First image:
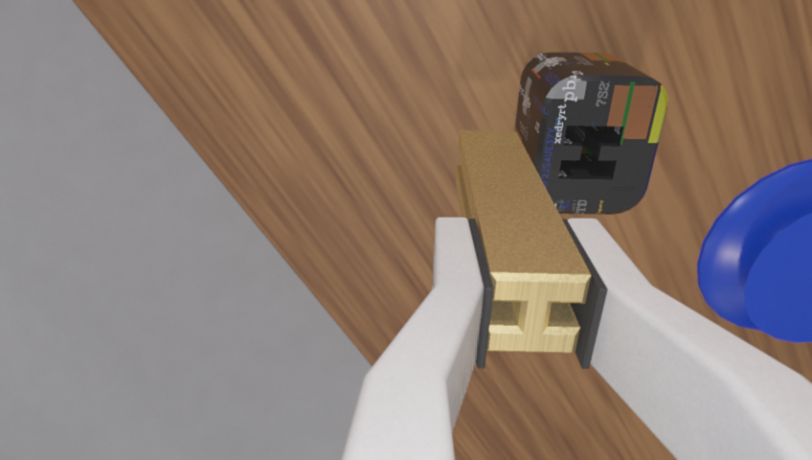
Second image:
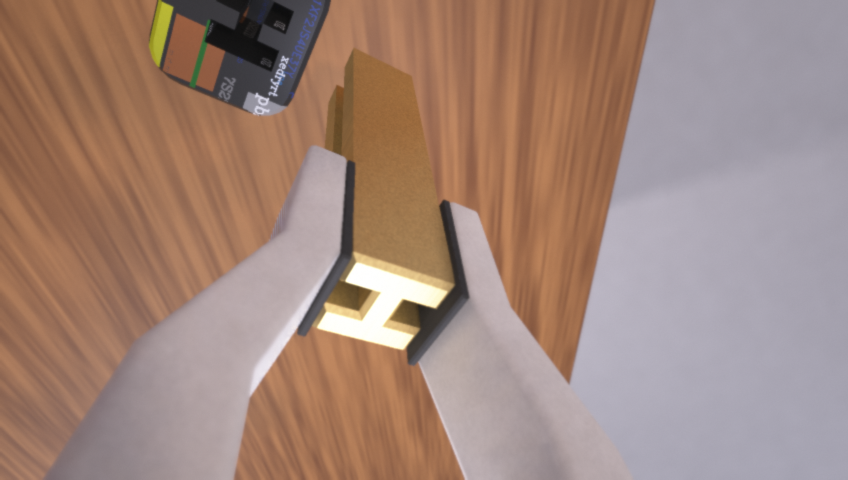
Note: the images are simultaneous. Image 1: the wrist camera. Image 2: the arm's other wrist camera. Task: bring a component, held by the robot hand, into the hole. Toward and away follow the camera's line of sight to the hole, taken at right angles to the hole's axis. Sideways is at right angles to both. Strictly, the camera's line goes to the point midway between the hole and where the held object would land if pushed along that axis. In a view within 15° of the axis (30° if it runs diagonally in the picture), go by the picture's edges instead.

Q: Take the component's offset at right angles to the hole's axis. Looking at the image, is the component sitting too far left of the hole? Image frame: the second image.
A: No
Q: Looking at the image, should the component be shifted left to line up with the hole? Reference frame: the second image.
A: Yes
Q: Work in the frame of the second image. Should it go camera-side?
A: Yes.
